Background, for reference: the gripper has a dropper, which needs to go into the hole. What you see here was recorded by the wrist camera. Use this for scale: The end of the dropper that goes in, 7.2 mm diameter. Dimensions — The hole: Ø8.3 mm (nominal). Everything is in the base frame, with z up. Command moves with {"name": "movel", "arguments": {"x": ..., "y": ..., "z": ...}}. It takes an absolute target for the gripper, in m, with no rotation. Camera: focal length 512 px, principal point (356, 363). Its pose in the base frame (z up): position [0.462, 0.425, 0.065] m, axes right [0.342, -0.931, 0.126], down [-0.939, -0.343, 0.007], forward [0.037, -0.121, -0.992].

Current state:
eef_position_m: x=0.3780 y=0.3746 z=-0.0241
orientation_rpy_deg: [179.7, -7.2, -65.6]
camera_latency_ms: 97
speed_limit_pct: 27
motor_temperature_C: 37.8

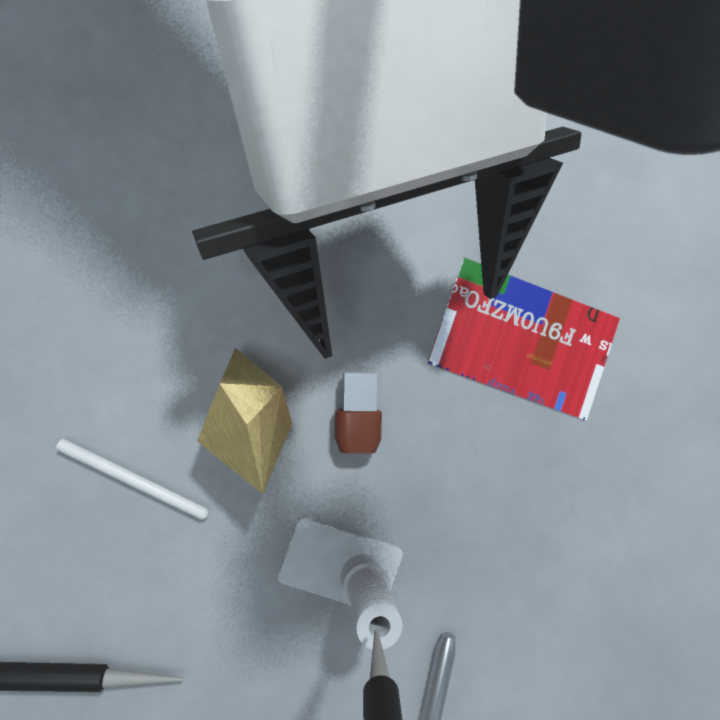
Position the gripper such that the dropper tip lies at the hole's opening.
{"name": "movel", "arguments": {"x": 0.3752, "y": 0.3703, "z": -0.0345}}
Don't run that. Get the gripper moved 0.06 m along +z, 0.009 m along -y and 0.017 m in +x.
{"name": "movel", "arguments": {"x": 0.3950, "y": 0.3656, "z": 0.0359}}
